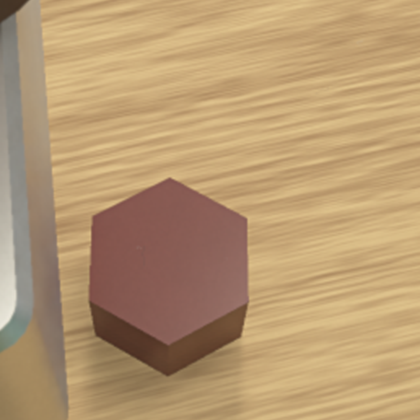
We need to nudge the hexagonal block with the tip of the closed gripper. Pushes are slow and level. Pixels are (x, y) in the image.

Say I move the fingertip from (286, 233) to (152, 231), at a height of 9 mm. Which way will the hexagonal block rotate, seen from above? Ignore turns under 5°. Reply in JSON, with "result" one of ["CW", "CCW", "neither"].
{"result": "CCW"}
